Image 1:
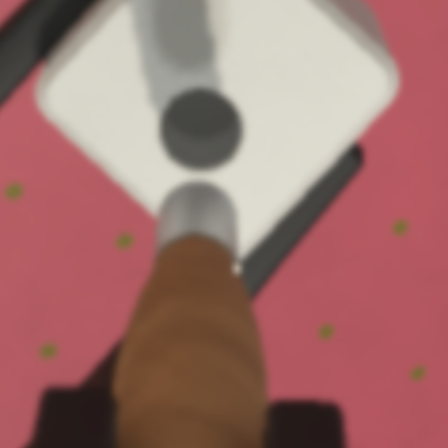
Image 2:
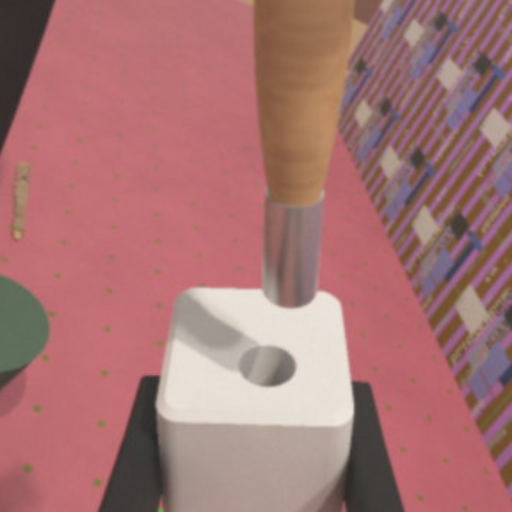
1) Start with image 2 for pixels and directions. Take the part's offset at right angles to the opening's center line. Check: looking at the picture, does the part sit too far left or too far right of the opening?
Too far right
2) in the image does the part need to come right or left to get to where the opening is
left
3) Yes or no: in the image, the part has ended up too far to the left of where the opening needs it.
No
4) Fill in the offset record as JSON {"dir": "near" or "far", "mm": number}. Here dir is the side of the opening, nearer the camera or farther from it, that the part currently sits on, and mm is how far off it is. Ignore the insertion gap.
{"dir": "near", "mm": 2.8}
